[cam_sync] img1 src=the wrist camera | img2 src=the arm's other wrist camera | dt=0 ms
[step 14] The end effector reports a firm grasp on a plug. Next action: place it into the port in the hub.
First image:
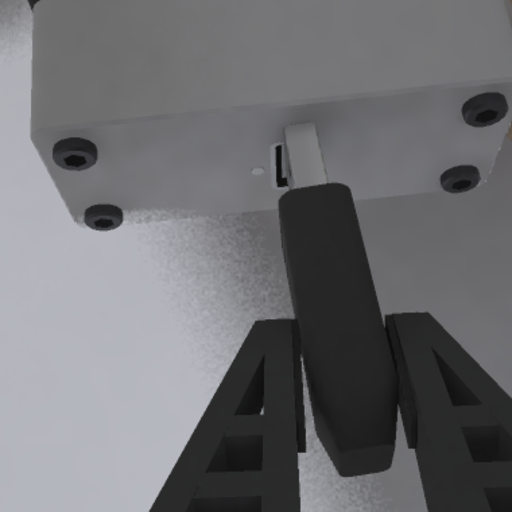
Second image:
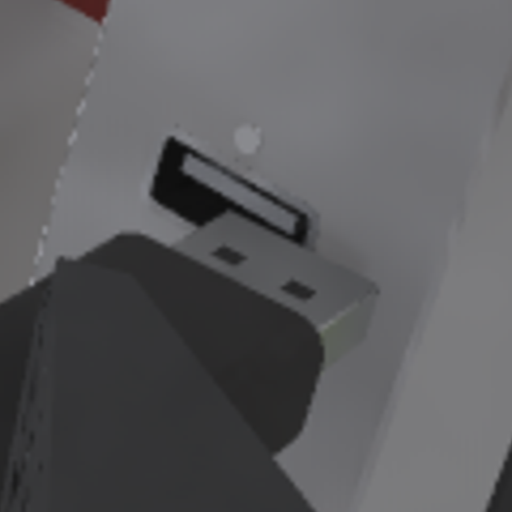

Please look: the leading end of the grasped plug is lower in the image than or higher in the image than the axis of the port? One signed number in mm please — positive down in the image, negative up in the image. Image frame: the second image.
5.9
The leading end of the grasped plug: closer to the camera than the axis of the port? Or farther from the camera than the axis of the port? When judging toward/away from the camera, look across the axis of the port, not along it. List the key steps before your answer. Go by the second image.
The second image: tip at [296, 274], port at [228, 207]
The first image: tip at [299, 149], port at [292, 165]
Let g be the gap along the axis, d the offset away from the second image's camera, and s the offset downward in the second image
s ≈ 5.9 mm
In the second image it looks -2.7 mm out along the axis: 0.6 g + 0.8 d - 0.02 s = -2.7
In the first image it looks -2.2 mm out along the axis: 0.86 g + 0.38 d - 0.34 s = -2.2
Solving: g = 1.8 mm, d = -4.6 mm
Final answer: closer
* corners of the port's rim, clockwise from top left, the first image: [275, 145], [309, 141], [308, 184], [276, 187]
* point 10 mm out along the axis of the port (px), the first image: [300, 223]
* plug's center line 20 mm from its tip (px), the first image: [325, 267]
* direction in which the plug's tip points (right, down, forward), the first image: [-0.13, -0.84, 0.53]
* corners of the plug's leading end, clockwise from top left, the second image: [228, 208], [383, 284], [365, 342], [212, 265]
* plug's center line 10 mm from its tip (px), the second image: [222, 324]
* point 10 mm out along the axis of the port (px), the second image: [142, 239]
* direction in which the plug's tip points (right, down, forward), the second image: [0.54, -0.27, 0.79]
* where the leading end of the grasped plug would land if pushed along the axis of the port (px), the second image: [310, 268]
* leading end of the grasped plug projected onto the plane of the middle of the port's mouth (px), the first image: [298, 138]
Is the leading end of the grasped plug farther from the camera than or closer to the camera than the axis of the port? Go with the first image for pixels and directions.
closer
